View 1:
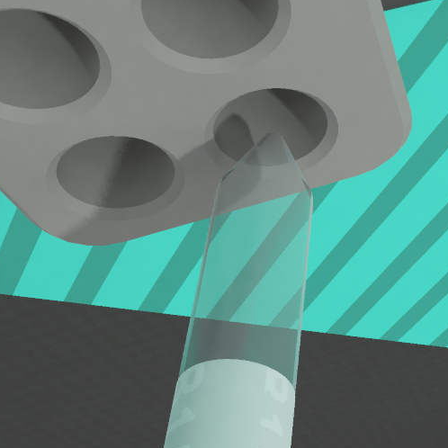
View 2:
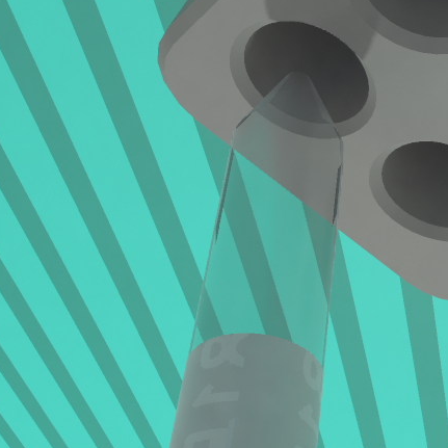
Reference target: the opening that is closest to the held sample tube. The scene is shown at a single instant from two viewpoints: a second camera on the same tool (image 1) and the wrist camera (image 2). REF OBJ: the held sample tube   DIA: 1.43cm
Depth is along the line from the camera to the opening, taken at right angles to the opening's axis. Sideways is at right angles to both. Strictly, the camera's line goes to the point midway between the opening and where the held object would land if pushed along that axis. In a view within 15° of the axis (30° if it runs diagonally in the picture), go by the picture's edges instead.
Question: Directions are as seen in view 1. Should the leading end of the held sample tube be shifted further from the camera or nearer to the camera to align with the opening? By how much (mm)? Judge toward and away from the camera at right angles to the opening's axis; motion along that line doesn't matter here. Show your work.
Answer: View 1: tip at (273, 141), opening at (272, 136)
View 2: tip at (298, 81), opening at (302, 81)
Let g be the gap along the axis, d the offset away from view 1's camera, and s the offset to the right in view 1
s ≈ 0.1 mm
In view 1 it looks 0.8 mm out along the axis: 0.75 g + 0.66 d = 0.8
In view 2 it looks 0.3 mm out along the axis: 0.72 g - 0.33 d + 0.61 s = 0.3
Solving: g = 0.6 mm, d = 0.5 mm
Final answer: nearer, 0.5 mm

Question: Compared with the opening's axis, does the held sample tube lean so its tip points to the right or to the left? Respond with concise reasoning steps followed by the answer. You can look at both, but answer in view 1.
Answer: Tip at (273, 141)
50 mm back along its center line: (232, 417)
If it were straight, that would be at (320, 436)
The difference has a component of 81.6 px to the left
At about 8.22 px/mm, that's 81.6 / 8.22 = 9.9 mm
Its back end leans asin(9.9 / 50) = 11° that way, so its tip points to the right
Final answer: right

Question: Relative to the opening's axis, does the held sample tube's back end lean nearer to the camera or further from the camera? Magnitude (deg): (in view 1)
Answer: nearer, 8°

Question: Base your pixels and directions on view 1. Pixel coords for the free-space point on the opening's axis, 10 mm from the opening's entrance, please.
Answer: (280, 185)

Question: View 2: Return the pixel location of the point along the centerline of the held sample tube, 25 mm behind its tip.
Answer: (277, 219)

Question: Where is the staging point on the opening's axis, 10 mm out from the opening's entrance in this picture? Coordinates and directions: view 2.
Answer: (276, 130)

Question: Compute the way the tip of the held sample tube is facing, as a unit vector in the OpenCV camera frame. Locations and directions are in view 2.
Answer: [0.00, -0.74, 0.67]

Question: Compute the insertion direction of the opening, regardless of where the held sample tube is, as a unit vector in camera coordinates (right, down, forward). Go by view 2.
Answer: [0.24, -0.72, 0.65]

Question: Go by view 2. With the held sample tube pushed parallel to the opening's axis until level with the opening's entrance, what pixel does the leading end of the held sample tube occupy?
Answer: (299, 78)

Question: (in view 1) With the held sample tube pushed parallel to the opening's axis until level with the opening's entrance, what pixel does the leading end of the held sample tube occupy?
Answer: (272, 138)

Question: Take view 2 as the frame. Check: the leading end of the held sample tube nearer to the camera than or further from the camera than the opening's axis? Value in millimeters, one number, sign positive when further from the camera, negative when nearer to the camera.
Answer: -0.2
